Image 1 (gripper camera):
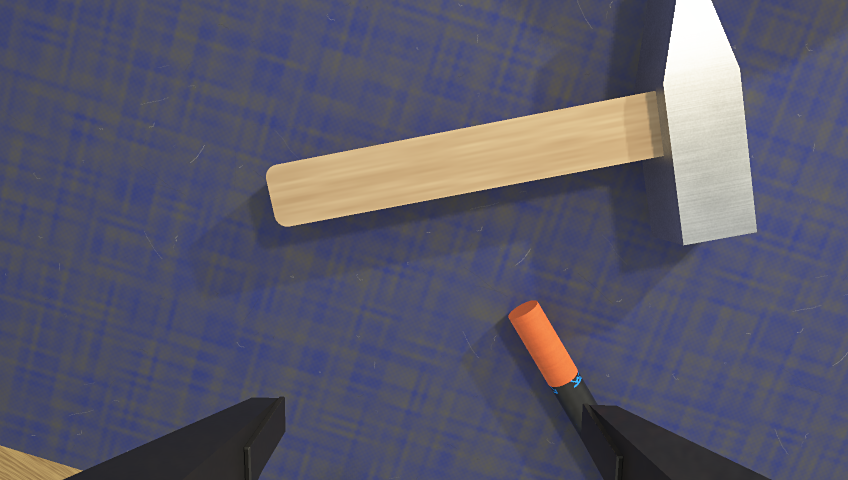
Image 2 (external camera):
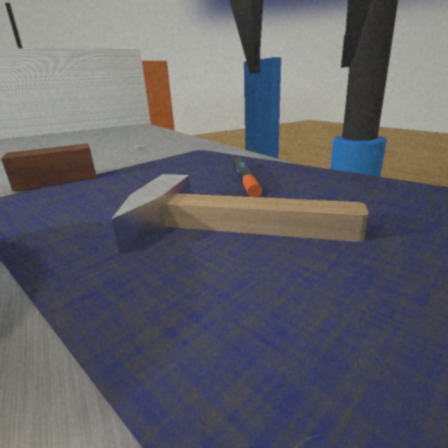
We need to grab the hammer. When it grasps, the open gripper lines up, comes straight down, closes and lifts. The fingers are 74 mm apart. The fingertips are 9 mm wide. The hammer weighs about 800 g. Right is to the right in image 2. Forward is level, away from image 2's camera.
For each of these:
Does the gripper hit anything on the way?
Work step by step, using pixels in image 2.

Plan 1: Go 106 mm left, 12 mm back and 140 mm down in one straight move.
Path of the gripper's tip: (297, 70) to (193, 222)
Height above the table: 128 mm to -12 mm
After 122 mm, a finger hits the hammer at (184, 178).
Answer: Yes.
